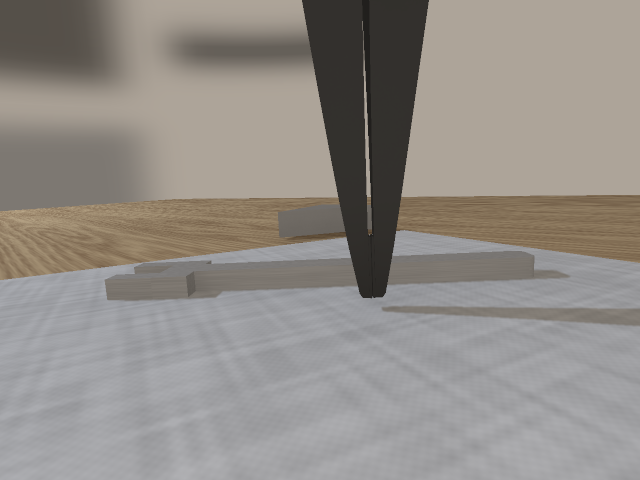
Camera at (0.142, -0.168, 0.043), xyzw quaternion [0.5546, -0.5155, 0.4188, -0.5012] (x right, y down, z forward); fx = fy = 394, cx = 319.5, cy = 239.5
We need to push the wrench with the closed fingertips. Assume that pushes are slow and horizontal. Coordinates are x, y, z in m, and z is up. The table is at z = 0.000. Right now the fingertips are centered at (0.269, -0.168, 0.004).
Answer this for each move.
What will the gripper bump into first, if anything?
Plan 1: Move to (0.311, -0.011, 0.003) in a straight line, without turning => The wrench
